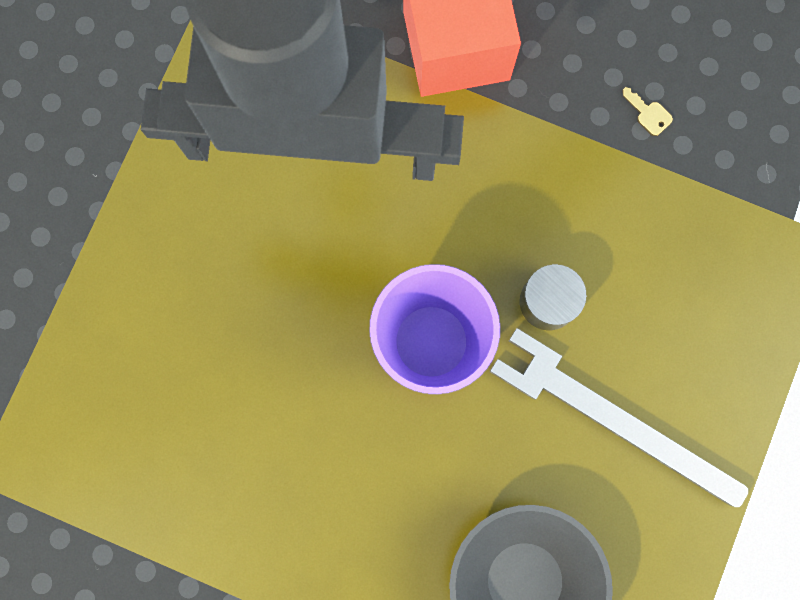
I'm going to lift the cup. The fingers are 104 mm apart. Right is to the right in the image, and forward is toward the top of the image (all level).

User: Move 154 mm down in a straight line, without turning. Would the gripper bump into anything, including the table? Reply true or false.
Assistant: true
